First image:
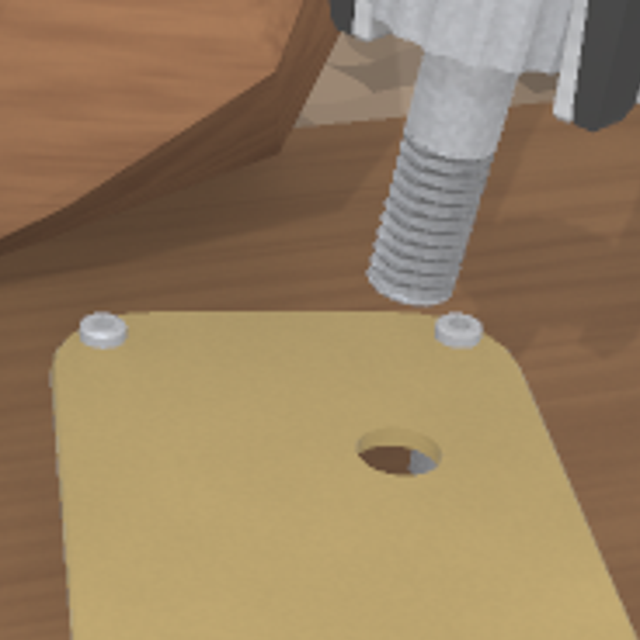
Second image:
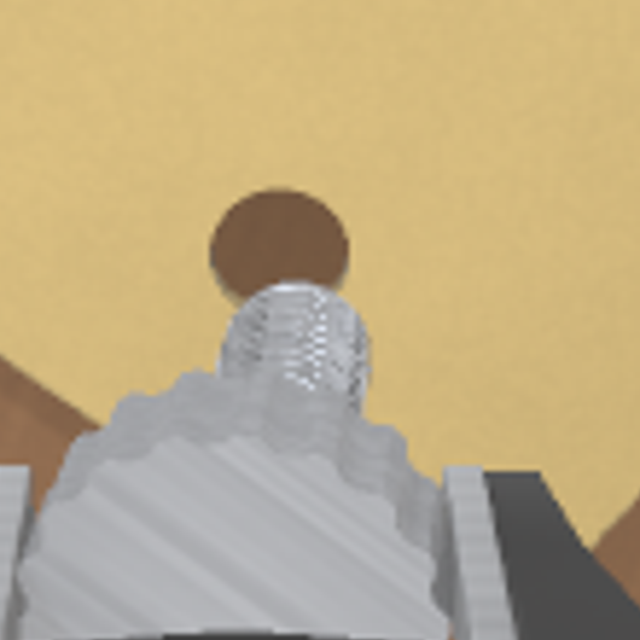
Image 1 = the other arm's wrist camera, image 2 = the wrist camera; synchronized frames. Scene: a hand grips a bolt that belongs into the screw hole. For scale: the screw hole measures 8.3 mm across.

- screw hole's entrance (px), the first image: [399, 451]
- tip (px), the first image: [409, 283]
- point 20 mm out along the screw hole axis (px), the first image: [433, 253]
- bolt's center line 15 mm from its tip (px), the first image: [455, 119]
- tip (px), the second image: [298, 347]
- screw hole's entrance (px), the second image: [279, 256]
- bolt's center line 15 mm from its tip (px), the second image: [267, 476]
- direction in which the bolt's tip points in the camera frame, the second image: [0.12, -0.48, 0.87]
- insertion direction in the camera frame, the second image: [0.03, -0.44, 0.90]
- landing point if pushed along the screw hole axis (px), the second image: [300, 238]
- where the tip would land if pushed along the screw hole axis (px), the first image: [382, 449]

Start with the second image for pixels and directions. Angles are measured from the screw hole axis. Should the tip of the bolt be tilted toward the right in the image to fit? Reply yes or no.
no

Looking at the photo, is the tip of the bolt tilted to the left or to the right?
To the right.

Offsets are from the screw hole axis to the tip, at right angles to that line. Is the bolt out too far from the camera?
No

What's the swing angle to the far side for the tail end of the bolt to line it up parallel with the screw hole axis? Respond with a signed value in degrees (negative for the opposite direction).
-3

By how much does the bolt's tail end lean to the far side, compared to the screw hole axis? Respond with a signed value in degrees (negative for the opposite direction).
+3
